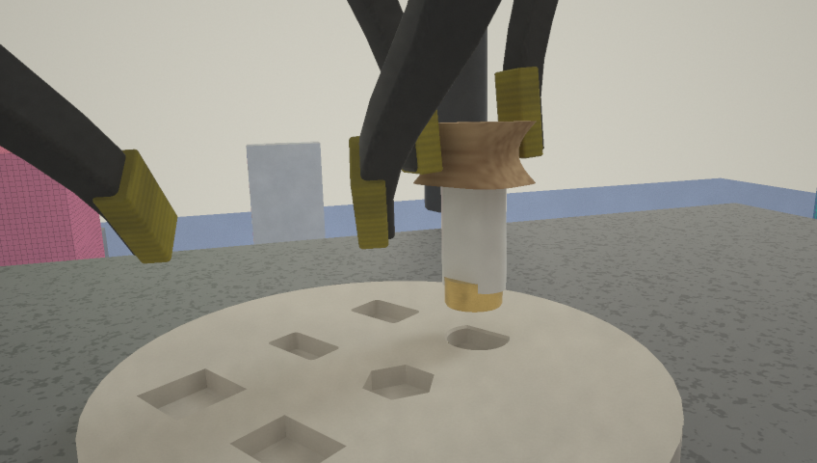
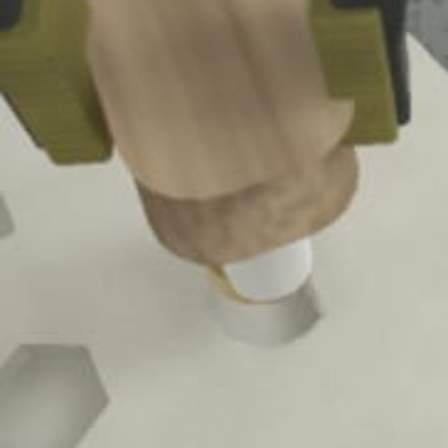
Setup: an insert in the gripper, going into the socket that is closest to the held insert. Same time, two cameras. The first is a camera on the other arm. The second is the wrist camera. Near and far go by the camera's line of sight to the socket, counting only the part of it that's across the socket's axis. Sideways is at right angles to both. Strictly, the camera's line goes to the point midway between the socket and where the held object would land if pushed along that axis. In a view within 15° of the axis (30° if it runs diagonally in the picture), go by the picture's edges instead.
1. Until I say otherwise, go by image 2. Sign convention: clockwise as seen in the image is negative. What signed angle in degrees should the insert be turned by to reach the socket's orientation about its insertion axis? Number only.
5
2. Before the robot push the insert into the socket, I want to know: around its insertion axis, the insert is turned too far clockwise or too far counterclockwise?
Too far clockwise
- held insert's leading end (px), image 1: (473, 303)
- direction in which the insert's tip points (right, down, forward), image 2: [-0.08, 0.51, 0.86]
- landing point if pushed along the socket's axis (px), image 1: (473, 334)
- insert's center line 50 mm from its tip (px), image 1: (472, 148)
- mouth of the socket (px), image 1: (476, 336)
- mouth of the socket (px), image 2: (269, 288)
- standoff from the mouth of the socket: 10.7 mm
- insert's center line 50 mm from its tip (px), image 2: (222, 88)
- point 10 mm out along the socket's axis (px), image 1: (477, 307)
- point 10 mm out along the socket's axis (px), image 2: (262, 266)
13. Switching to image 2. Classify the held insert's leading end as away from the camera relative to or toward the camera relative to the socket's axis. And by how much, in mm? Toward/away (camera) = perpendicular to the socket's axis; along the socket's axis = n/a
away, 2.1 mm
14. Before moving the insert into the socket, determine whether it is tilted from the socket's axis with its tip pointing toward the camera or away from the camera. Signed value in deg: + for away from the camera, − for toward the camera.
-2
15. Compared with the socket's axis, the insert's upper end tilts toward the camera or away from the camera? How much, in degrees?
away, 2°
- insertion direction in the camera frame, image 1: [0.02, 0.98, 0.22]
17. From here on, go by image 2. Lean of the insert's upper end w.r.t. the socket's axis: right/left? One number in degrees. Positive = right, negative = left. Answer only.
1
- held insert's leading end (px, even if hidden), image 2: (262, 251)
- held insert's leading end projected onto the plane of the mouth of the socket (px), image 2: (269, 275)
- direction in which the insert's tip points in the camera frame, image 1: [0.02, 0.98, 0.19]
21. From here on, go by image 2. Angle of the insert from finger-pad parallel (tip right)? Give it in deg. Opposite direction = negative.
-4
